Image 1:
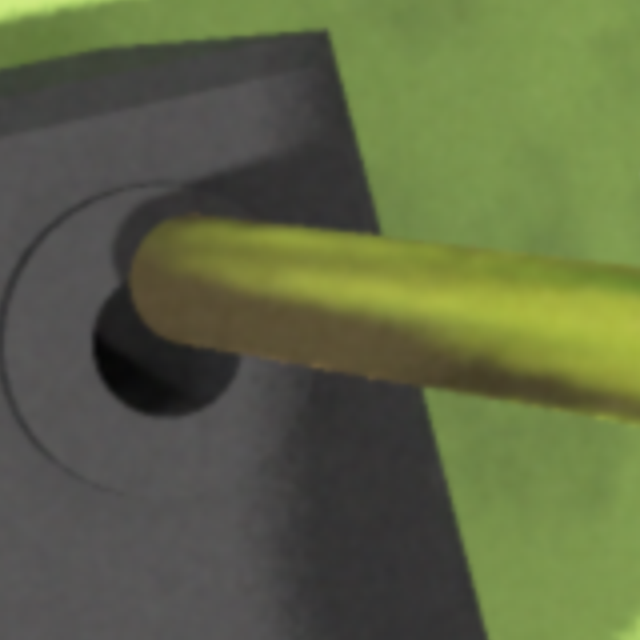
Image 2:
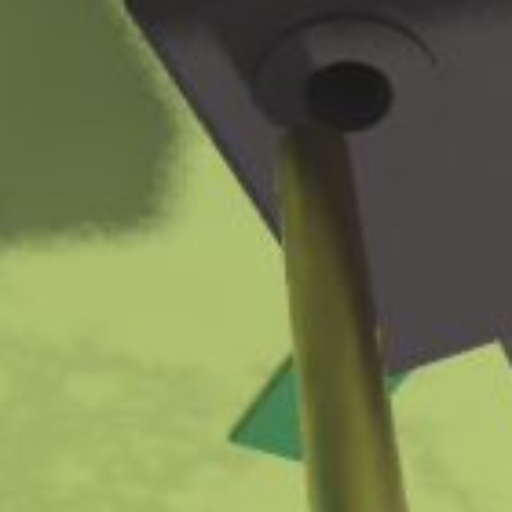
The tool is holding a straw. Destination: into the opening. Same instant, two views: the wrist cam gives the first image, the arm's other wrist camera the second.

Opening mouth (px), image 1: [169, 342]
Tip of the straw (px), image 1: [192, 279]
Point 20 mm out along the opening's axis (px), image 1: [340, 367]
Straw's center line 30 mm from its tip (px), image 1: [554, 333]
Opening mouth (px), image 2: [347, 97]
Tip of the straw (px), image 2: [311, 154]
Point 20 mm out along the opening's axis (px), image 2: [362, 243]
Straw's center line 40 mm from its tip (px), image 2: [351, 453]
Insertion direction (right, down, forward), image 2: [-0.15, -0.73, 0.67]
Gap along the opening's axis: 6.0 mm
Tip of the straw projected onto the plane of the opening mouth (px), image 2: [308, 113]
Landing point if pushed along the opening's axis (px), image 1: [145, 274]
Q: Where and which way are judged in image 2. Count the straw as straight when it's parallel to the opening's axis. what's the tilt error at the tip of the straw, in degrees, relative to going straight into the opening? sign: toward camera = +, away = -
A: -7°
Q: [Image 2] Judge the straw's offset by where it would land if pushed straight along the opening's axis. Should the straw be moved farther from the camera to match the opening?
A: No
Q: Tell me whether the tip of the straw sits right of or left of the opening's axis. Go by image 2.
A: Left
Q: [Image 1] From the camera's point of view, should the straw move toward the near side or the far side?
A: Toward the far side.
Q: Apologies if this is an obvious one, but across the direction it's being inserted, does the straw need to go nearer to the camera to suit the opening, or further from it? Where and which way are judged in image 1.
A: further
